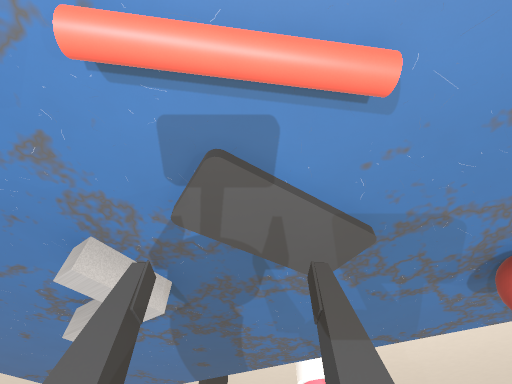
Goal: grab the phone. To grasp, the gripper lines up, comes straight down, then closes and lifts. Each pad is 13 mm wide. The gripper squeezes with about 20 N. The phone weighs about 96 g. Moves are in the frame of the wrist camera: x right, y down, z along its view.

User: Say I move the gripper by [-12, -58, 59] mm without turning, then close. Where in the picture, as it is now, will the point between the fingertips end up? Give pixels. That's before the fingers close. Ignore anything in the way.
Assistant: [220, 153]

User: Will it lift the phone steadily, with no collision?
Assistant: No.
